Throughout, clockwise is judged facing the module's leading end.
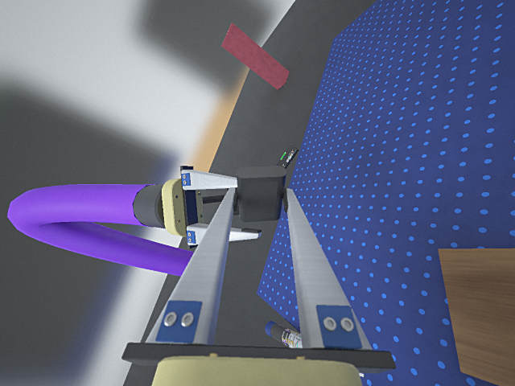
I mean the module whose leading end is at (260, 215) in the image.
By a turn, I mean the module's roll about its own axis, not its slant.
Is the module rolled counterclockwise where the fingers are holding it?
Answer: No
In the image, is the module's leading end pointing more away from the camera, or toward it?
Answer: Away
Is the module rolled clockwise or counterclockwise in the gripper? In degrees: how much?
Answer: Clockwise, 6°
